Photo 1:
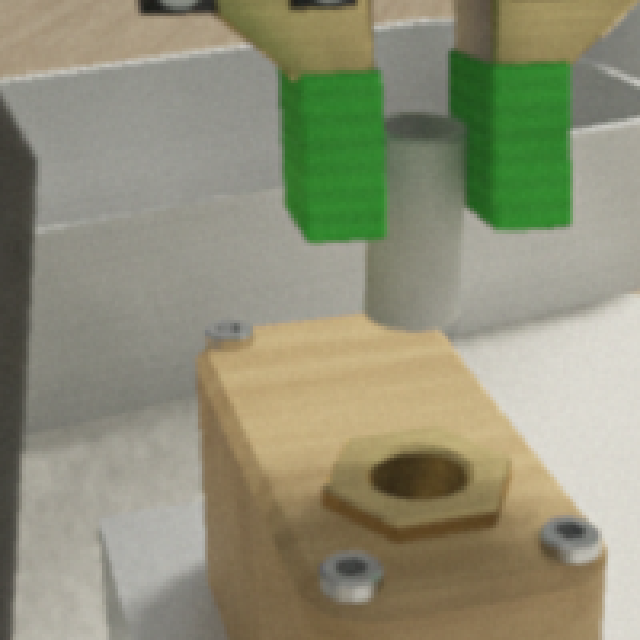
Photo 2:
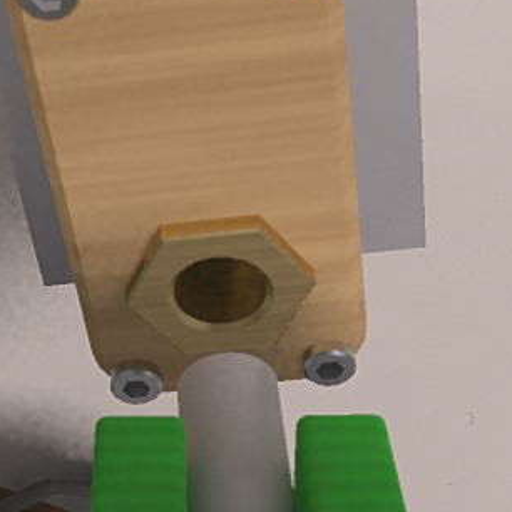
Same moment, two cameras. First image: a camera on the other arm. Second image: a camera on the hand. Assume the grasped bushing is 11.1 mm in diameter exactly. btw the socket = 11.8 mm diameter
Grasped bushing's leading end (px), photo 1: (410, 311)
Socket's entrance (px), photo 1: (418, 471)
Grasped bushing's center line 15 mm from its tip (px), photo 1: (416, 191)
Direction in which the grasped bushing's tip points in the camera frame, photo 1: [-0.03, 0.92, 0.39]
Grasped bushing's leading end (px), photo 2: (227, 386)
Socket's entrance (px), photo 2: (220, 295)
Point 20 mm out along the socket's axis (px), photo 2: (227, 428)
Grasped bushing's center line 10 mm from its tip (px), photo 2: (235, 463)
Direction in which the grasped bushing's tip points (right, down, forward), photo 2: [-0.04, -0.56, 0.83]
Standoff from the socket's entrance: 18.5 mm
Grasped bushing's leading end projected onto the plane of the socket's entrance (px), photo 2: (220, 265)
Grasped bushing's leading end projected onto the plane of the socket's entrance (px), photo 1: (409, 450)
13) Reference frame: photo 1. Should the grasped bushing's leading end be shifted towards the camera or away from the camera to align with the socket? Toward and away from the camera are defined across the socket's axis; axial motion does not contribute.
Towards
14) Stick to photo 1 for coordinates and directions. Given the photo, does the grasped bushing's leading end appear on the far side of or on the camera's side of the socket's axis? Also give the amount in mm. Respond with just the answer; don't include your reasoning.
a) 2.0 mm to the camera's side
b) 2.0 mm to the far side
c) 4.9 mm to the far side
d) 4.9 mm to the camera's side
c
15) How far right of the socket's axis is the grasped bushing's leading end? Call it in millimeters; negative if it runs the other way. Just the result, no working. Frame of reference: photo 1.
-1.1
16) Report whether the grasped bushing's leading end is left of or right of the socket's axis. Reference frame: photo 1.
Left
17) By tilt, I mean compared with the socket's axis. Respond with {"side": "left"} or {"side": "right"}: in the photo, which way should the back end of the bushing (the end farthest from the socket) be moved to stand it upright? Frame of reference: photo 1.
{"side": "left"}
